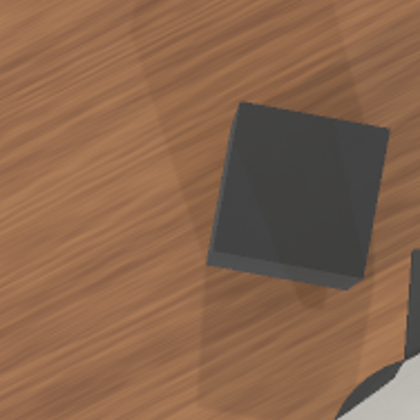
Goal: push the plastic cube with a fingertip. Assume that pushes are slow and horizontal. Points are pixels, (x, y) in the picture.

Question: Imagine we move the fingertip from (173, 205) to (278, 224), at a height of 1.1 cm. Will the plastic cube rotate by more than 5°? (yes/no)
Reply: yes
